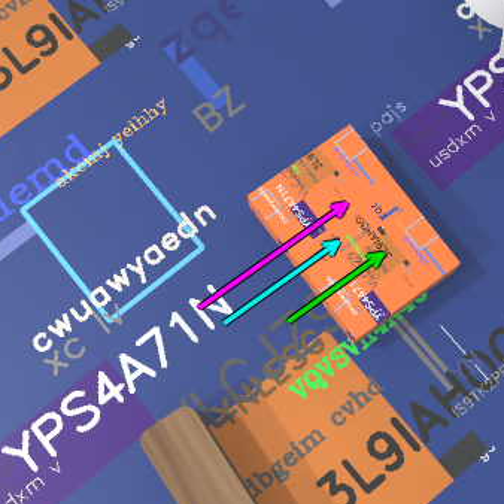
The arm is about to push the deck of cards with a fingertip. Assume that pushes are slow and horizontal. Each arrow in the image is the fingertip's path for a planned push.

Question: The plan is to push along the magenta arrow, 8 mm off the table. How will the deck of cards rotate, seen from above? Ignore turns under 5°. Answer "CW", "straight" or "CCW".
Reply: CW

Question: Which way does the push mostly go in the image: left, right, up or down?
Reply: right
